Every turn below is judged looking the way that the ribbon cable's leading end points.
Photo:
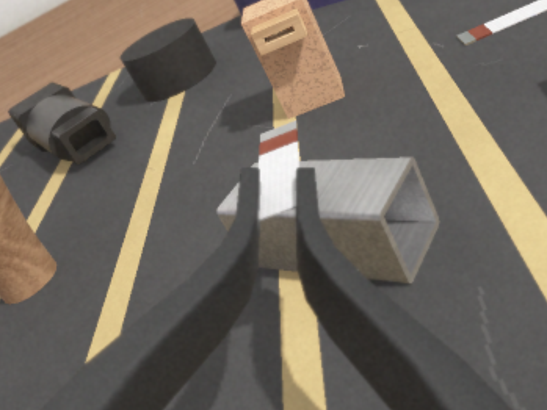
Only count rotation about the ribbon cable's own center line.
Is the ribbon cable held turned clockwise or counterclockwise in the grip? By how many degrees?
Counterclockwise, 24.1 degrees
